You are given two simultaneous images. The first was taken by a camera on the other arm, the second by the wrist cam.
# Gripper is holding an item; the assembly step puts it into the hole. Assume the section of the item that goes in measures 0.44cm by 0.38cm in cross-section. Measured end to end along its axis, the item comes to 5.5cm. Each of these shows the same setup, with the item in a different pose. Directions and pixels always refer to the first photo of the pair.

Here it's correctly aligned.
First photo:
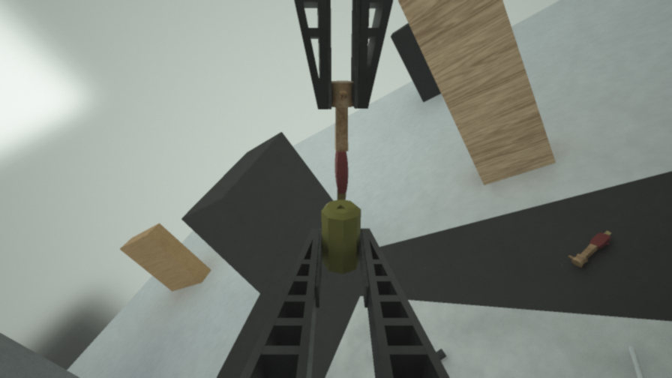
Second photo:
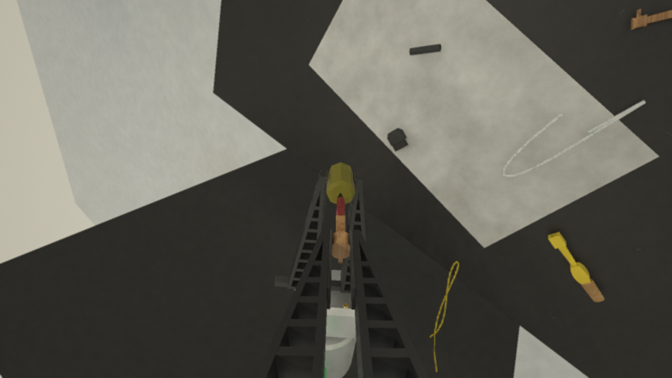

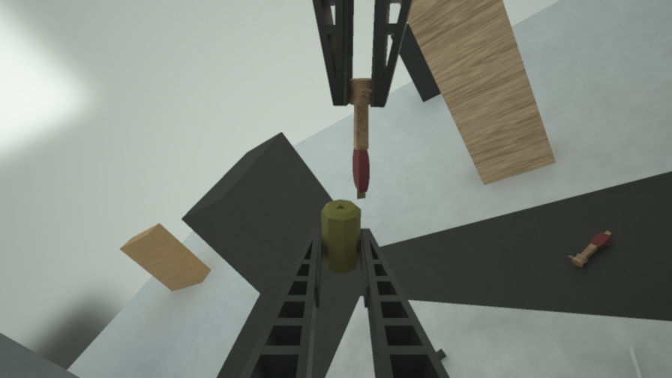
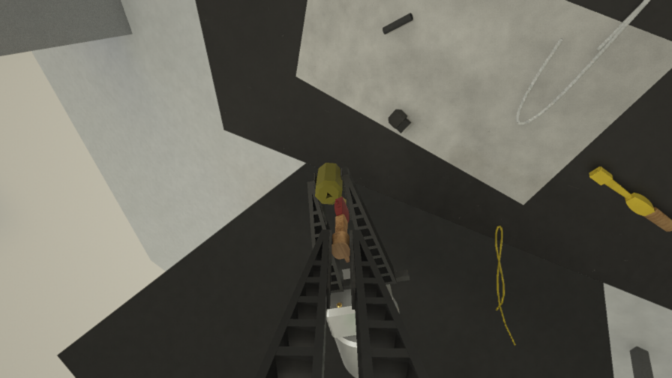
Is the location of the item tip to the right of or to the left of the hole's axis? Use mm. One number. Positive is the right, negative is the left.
10

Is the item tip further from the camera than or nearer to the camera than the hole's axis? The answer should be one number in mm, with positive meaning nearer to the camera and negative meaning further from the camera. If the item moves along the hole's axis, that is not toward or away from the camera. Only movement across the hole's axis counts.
1

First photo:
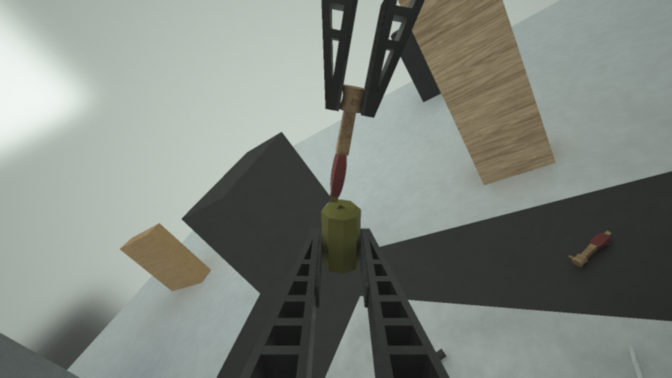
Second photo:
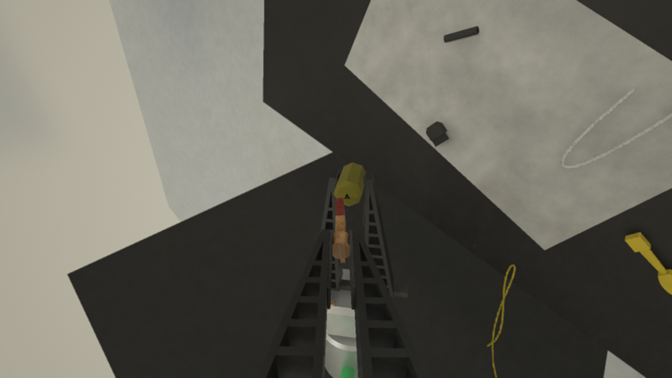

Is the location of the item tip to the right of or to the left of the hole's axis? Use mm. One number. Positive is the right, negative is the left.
-4

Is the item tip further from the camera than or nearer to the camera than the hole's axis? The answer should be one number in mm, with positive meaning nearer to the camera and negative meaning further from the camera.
0

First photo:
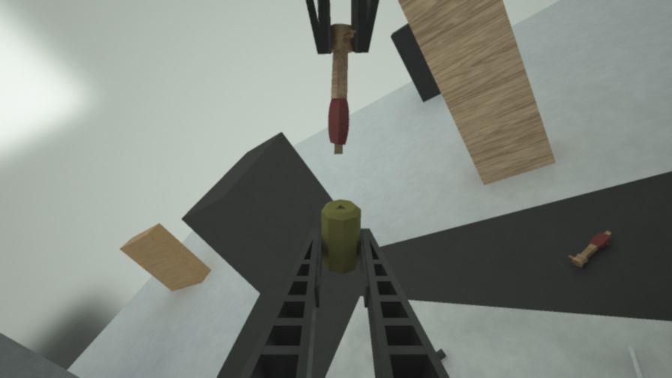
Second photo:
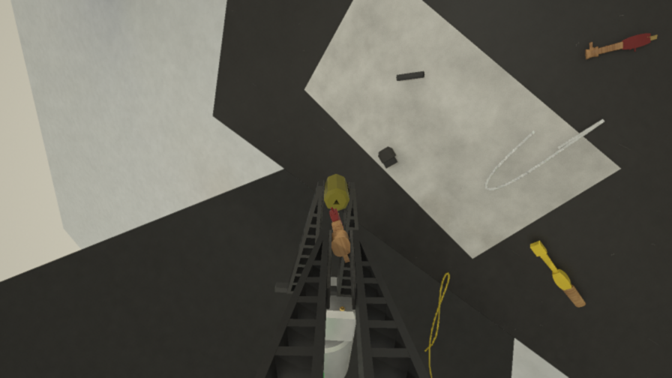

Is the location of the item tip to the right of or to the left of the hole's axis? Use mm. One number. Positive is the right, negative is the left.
-2

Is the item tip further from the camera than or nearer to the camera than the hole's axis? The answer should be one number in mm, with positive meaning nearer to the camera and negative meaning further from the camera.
-5

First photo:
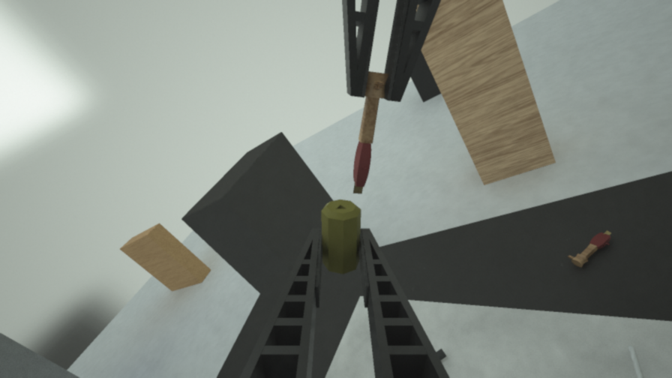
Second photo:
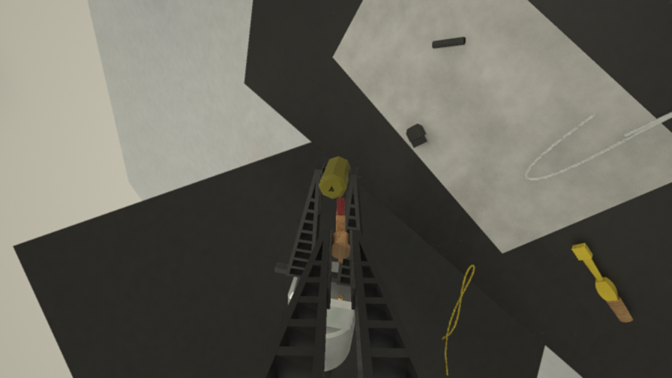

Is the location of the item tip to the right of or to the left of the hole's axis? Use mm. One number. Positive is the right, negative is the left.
8

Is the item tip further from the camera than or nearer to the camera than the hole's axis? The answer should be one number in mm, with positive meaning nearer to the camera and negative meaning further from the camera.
1

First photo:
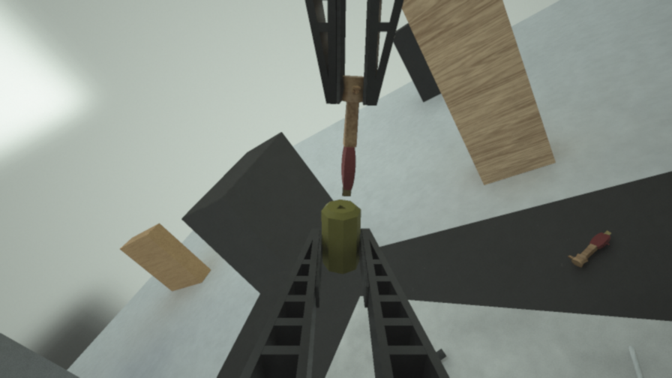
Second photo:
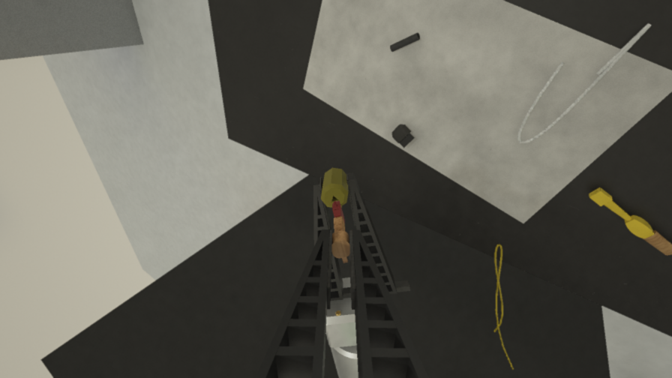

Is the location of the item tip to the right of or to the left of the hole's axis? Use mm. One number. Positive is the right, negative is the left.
2

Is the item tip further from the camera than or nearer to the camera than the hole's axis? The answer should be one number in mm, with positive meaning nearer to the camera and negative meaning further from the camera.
0
